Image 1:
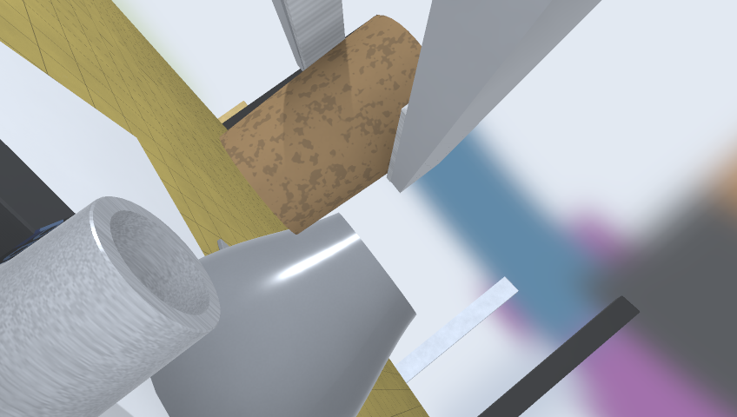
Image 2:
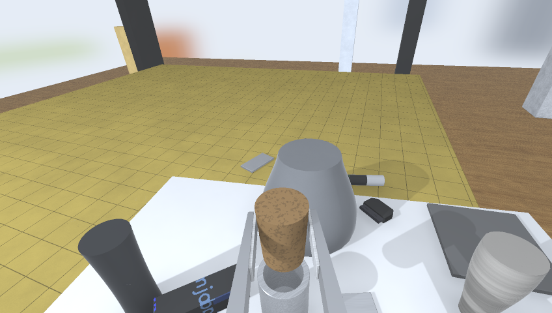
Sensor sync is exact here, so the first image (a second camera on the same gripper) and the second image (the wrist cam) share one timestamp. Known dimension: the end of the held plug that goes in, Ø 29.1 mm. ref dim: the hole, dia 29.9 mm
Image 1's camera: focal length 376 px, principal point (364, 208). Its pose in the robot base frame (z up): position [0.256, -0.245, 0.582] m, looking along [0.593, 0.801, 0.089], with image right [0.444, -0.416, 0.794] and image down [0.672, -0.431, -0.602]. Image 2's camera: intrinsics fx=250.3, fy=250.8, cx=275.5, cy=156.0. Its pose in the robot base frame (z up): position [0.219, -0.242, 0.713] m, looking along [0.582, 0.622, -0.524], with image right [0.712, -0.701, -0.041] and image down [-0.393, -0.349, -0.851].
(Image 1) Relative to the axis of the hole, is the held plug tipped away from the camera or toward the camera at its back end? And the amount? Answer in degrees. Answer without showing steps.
0°

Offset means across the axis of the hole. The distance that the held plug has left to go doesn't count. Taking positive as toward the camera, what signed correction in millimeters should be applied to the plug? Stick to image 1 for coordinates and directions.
-5.0 mm
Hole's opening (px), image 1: (165, 261)
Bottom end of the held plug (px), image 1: (260, 186)
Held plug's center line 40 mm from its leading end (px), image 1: (400, 84)
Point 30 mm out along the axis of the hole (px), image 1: (270, 184)
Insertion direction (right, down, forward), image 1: [-0.79, 0.60, -0.09]
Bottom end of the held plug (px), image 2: (283, 253)
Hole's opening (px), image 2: (283, 272)
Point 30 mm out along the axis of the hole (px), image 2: (282, 245)
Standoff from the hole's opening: 28.2 mm
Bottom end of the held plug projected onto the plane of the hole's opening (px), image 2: (284, 278)
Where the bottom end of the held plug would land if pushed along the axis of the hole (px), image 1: (154, 264)
